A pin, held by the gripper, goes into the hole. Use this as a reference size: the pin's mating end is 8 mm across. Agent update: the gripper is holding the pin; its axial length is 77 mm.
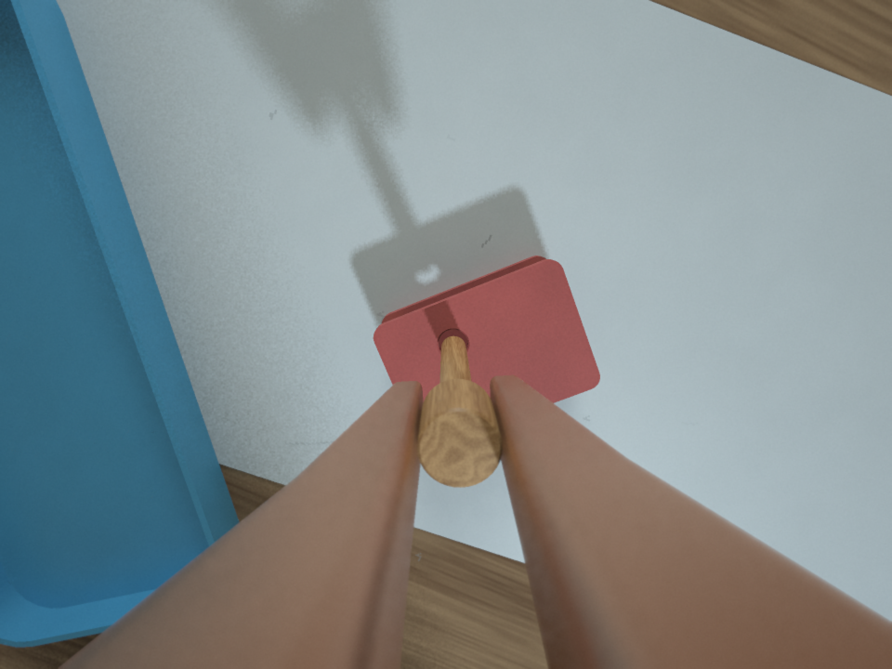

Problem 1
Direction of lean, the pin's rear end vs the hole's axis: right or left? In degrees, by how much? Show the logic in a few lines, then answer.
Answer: Tip at (453,348)
50 mm back along its center line: (456,399)
If it were straight, that would be at (456,399)
The difference has a component of 0.0 px left
At about 4.44 px/mm, that's 0.0 / 4.44 = 0.0 mm
Its rear end leans asin(0.0 / 50) = 0° that way
Answer: 0°
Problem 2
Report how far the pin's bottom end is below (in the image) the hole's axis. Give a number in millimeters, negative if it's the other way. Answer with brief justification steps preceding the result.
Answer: Tip at (453,348), hole at (453,344)
Gap along the axis ≈ 2.8 mm
Pushed straight in, it lands at (453,346)
Its miss has a component of 2.0 px toward the bottom of the picture
Scale that way ≈ 2.99 px/mm
Offset = 2.0 / 2.99 = 0.7 mm
Answer: 0.7
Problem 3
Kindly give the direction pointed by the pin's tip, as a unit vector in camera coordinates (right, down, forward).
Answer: [0.02, -0.20, 0.98]
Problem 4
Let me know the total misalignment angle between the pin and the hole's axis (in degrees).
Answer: 0°
